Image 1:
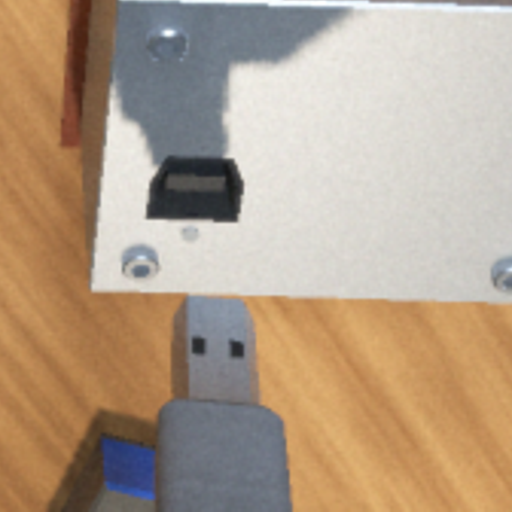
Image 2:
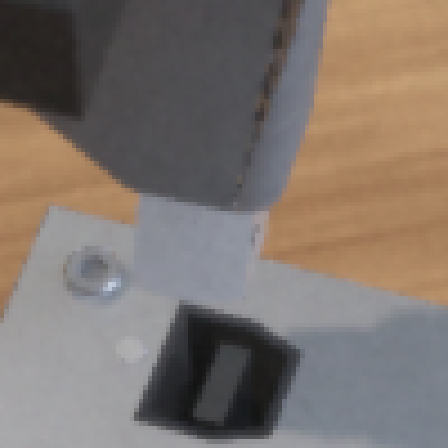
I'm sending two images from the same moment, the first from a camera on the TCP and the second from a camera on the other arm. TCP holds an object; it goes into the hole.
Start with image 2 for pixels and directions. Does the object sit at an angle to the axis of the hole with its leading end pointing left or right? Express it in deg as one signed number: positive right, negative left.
-5.1

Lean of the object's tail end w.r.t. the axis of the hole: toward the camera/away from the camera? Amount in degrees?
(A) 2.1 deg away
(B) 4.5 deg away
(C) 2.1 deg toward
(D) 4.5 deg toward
B

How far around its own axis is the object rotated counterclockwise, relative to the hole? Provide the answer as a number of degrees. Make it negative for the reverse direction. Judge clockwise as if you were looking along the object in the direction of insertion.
2.6
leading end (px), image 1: (213, 322)
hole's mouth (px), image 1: (196, 189)
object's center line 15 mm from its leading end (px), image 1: (219, 472)
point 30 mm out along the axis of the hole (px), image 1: (239, 475)
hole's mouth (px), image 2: (221, 377)
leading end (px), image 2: (200, 257)
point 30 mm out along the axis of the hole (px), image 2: (216, 123)
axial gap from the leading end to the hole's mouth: 14.6 mm
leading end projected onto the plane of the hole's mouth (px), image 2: (204, 372)
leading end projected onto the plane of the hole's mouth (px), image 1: (194, 197)

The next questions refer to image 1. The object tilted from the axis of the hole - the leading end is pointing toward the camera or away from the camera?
away

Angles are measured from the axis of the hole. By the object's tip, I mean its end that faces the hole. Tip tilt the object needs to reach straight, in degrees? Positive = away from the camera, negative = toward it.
-4.4°
